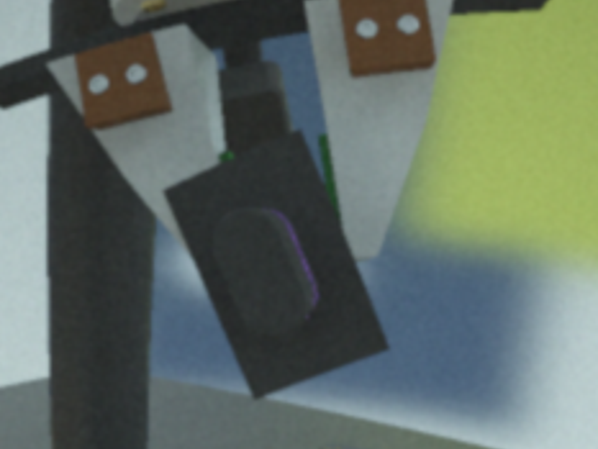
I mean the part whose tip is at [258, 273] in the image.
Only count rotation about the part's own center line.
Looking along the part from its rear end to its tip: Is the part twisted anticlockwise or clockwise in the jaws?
Clockwise
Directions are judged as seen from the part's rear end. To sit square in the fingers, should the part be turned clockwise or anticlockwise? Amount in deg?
13° anticlockwise
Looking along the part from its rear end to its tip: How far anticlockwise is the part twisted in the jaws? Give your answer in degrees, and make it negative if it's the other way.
-13
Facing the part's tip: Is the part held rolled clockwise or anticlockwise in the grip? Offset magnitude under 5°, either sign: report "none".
Anticlockwise
